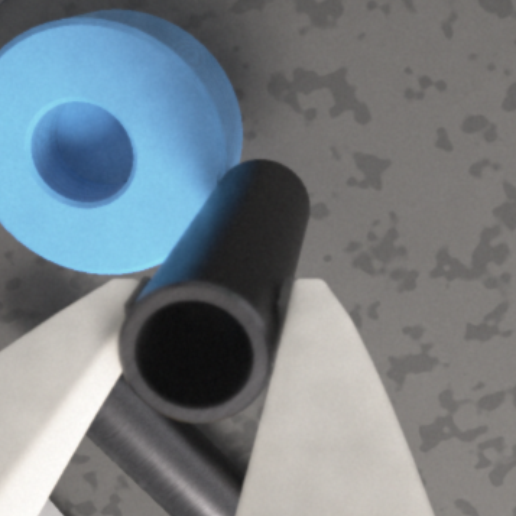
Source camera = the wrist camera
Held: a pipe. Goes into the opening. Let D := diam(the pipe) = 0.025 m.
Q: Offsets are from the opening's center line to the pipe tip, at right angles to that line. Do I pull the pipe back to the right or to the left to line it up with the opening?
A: left
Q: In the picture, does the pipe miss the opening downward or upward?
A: It misses downward in the picture.
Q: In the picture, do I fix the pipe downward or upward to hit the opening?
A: Fix it upward in the picture.
